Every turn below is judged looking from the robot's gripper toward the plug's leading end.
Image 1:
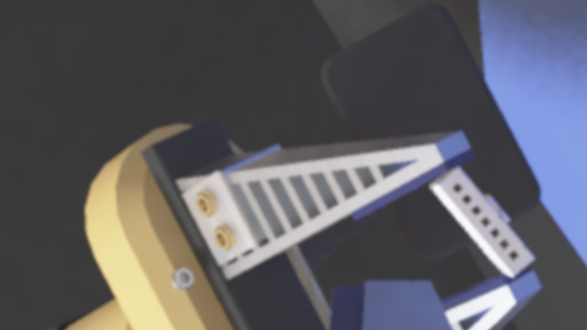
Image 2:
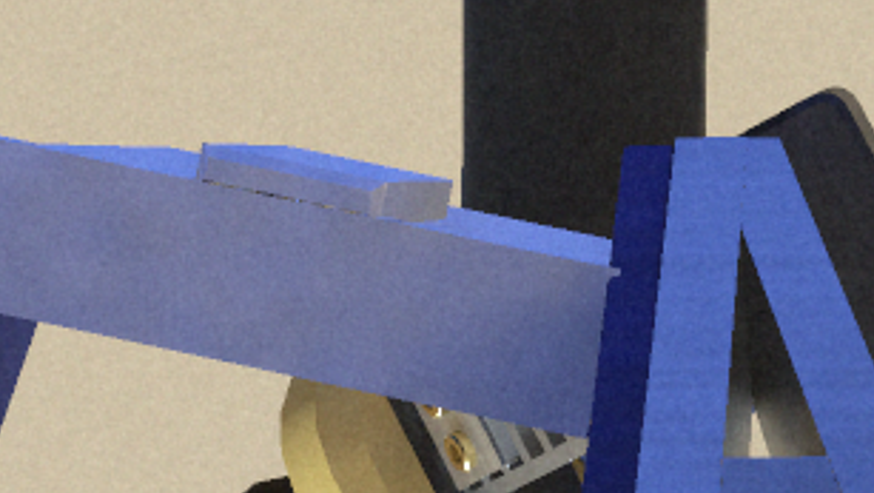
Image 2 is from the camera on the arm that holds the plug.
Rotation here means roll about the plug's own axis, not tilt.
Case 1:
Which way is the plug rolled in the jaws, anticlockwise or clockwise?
Clockwise
